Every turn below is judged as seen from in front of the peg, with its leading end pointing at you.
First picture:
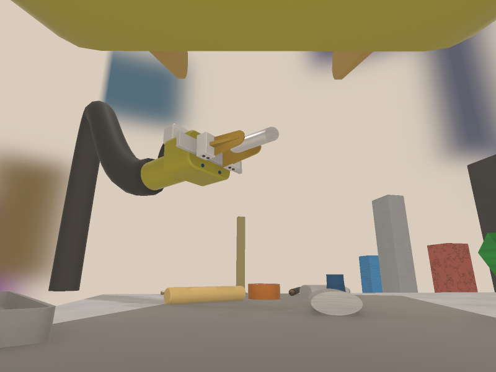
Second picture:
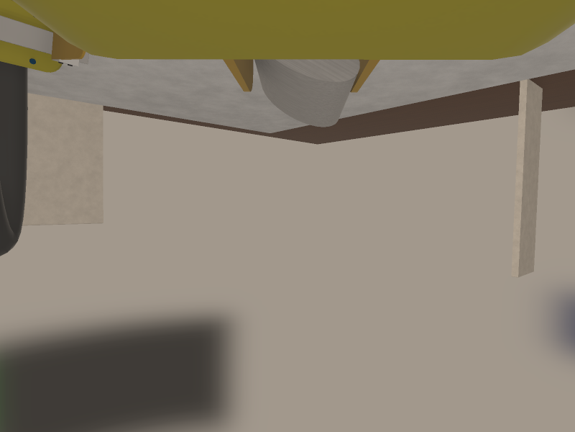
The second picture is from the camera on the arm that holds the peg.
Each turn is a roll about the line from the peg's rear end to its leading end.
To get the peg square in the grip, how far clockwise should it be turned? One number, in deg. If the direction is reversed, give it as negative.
29.4

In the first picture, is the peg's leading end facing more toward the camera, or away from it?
toward

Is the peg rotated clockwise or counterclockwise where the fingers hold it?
counterclockwise
